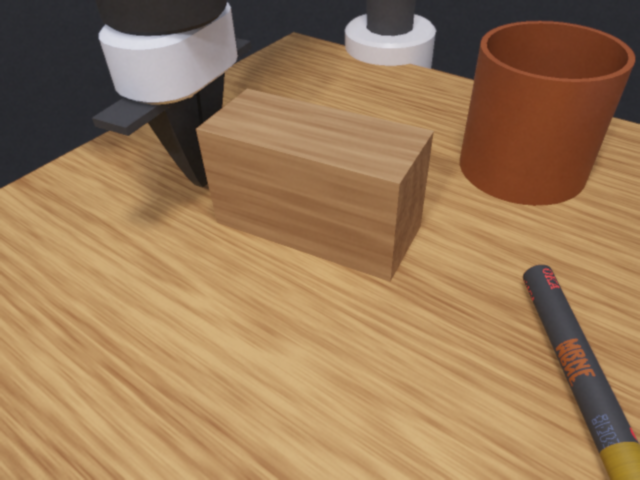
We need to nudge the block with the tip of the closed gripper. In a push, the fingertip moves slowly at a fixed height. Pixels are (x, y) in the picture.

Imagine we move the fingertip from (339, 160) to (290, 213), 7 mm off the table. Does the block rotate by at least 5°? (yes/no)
yes

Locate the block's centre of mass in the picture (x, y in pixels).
(315, 180)
